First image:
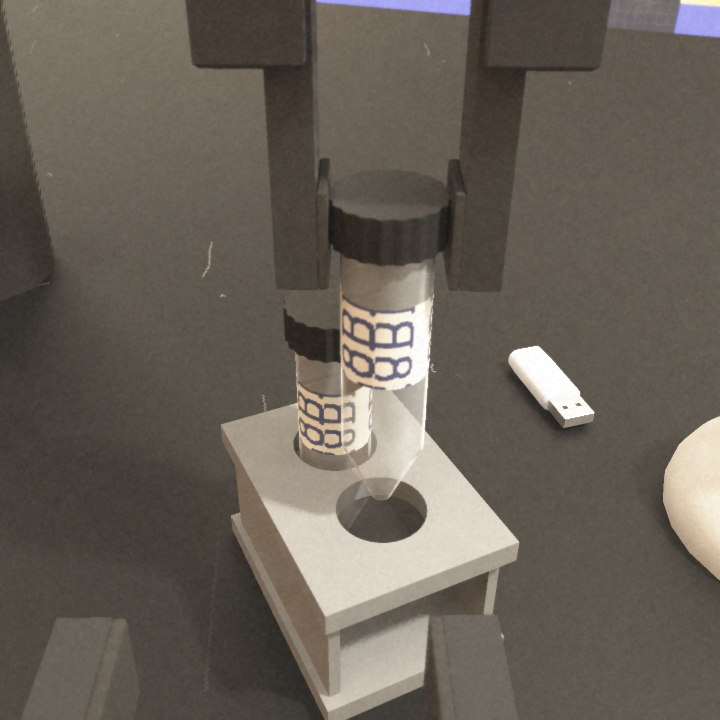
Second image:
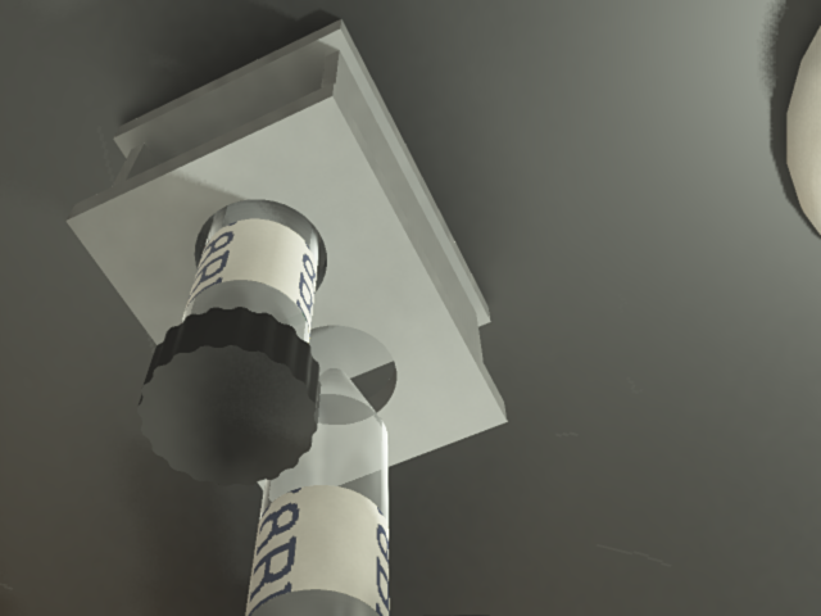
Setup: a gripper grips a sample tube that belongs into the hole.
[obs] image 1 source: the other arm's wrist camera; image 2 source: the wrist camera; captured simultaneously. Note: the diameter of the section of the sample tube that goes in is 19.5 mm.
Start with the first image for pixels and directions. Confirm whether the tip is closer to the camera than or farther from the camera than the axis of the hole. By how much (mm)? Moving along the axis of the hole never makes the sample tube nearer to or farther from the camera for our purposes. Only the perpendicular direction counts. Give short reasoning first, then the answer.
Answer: The first image: tip at (381, 493), hole at (381, 508)
The second image: tip at (334, 379), hole at (335, 376)
Let g be the gap along the axis, d the offset away from the first image's camera, and s the offset to the right in the first image
s ≈ -0.2 mm
In the first image it looks 3.7 mm out along the axis: 0.71 g + 0.71 d = 3.7
In the second image it looks 0.4 mm out along the axis: 0.59 g - 0.81 d - 0.04 s = 0.4
Solving: g = 3.3 mm, d = 1.9 mm
Answer: 1.9 mm farther
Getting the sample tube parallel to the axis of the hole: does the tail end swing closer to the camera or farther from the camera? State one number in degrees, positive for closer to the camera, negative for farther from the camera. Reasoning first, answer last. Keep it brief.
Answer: Tip at (381, 493)
50 mm back along its center line: (385, 324)
If it were straight, that would be at (385, 324)
The difference has a component of 0.0 px farther from the camera
At about 2.5 px/mm, that's 0.0 / 2.5 = 0.0 mm
Its tail end leans asin(0.0 / 50) = 0° that way
Answer: 0
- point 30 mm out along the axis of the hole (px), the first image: (384, 414)
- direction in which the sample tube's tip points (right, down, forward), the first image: [-0.01, 0.82, 0.57]
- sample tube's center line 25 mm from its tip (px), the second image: (327, 469)
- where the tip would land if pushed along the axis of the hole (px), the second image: (334, 368)
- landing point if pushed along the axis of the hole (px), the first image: (380, 503)
